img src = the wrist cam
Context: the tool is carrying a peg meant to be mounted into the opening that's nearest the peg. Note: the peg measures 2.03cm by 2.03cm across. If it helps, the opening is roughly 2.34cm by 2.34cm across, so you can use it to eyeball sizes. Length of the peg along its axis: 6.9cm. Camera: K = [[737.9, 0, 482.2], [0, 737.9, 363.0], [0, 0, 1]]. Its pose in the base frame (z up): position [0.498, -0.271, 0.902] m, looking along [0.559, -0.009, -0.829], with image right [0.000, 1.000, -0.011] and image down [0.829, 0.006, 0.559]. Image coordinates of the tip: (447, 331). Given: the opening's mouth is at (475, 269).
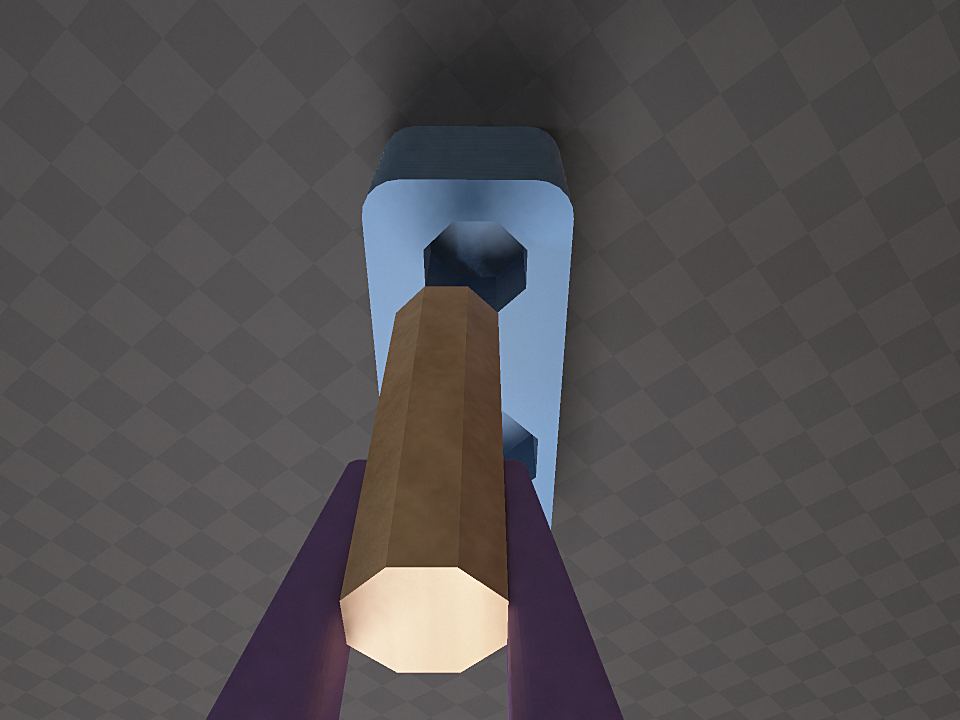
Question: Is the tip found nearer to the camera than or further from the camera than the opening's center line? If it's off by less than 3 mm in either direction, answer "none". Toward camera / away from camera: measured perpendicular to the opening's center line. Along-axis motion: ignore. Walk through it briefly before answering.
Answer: Tip at (447, 331), opening at (475, 269)
Gap along the axis ≈ 24.7 mm
Pushed straight in, it lands at (452, 274)
Its miss has a component of 7.1 px further from the camera
Scale that way ≈ 3.93 px/mm
Offset = 7.1 / 3.93 = 1.8 mm
Final answer: none
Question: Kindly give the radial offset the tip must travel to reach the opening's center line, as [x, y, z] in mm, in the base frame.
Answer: [-1.4, 5.2, 0.0]
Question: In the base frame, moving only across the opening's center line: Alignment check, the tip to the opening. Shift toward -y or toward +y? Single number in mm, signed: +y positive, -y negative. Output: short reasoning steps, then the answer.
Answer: Move to the right ≈ 5.0 mm, along [0.08, 1.00, 0.00]
Move further from the camera ≈ -1.8 mm, along [1.00, -0.08, 0.00]
y: 5.0 × 1.0 + -1.8 × -0.08 = 5.1 mm
Final answer: 5.1
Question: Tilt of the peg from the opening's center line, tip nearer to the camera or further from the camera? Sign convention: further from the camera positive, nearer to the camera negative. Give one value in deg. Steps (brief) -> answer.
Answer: If it were straight, the peg would be seen about 32° from end-on
It's seen about 31° from end-on
Its tail end leans 32 - 31 = 1° nearer to the camera, so its tip points further from the camera
Final answer: 1
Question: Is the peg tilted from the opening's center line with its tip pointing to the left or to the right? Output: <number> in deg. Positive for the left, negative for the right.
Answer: 1
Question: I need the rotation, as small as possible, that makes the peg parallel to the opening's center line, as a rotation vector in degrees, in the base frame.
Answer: [1, 0, 0]
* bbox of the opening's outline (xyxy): [423, 221, 527, 313]
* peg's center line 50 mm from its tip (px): (433, 510)
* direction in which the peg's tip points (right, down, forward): [0.00, -0.56, 0.83]
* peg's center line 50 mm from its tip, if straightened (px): (430, 511)
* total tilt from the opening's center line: 1°
